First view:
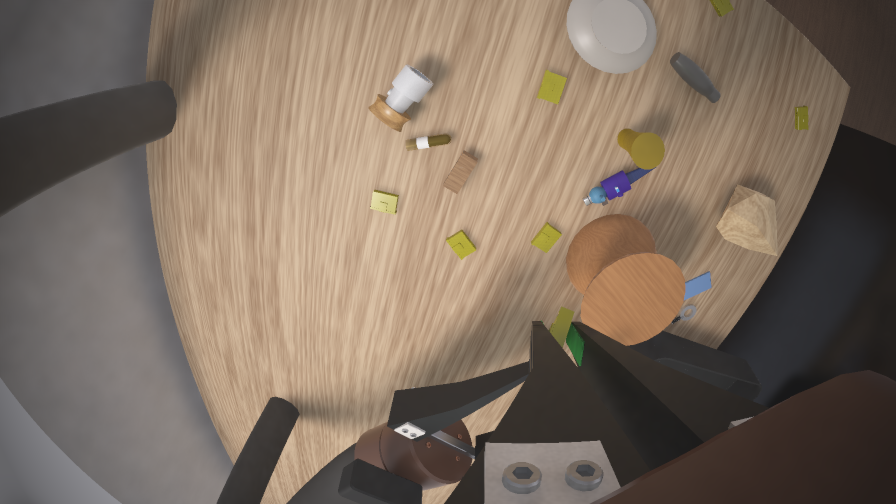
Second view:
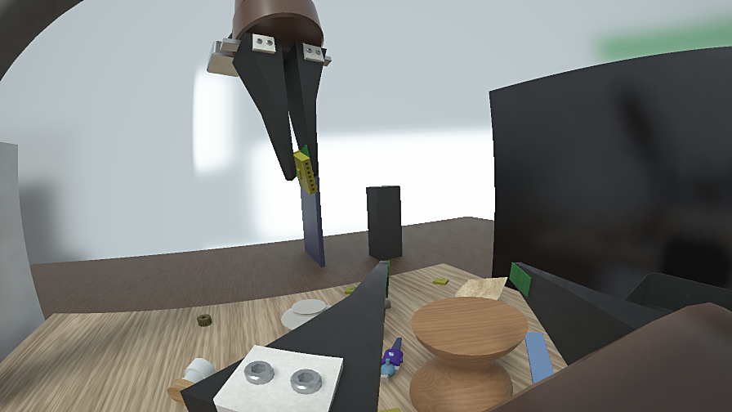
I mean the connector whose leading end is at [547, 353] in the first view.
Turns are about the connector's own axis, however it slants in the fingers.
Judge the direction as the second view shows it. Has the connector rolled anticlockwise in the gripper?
Yes
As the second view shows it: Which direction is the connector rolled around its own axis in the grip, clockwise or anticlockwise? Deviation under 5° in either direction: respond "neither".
Anticlockwise
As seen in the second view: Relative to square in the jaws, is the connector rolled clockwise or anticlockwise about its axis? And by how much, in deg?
Anticlockwise, 22°
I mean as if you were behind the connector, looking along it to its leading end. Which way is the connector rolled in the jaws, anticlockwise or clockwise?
Clockwise
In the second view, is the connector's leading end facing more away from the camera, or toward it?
Toward
